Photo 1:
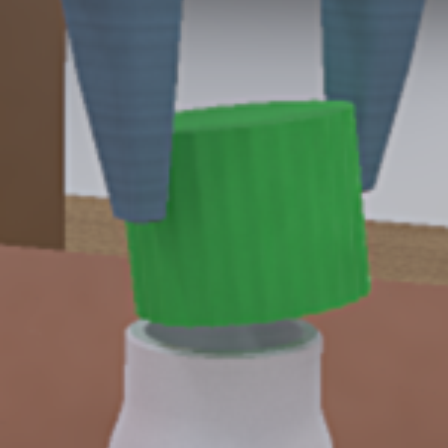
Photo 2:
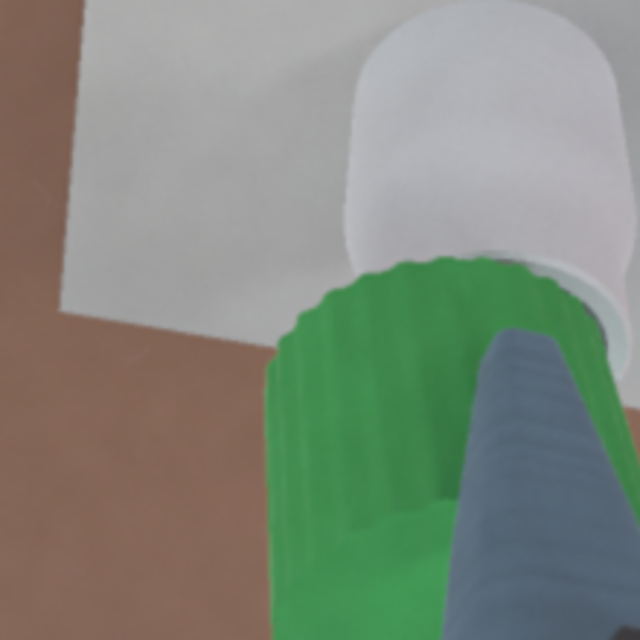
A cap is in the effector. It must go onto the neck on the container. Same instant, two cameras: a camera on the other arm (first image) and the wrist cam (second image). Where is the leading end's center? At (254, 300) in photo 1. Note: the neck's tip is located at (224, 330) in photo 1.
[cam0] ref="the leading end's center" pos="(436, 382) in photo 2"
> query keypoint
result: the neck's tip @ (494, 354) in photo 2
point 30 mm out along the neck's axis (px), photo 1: (228, 153)
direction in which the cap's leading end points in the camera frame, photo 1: [0.08, 0.98, 0.17]
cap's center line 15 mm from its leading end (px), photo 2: (454, 489)
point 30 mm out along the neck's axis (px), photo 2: (502, 576)
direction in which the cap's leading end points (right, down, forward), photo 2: [-0.12, -0.64, 0.76]
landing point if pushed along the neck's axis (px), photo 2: (436, 339)
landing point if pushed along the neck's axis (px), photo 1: (253, 338)
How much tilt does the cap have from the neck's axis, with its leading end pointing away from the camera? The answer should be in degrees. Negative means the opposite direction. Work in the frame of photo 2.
1
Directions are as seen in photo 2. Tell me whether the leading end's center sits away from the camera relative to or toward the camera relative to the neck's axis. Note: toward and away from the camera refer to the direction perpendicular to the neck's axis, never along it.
toward
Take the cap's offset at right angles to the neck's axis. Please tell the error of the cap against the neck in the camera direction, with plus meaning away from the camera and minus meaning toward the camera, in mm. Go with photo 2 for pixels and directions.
-2.6 mm
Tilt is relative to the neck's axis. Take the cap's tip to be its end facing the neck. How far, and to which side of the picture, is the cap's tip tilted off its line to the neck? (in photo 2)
7° to the left
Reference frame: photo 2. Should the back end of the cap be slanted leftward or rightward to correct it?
It should be slanted leftward.
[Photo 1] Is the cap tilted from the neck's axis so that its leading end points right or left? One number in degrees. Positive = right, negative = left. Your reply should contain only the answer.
7
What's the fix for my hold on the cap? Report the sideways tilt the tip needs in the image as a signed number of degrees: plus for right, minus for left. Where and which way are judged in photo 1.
-7°
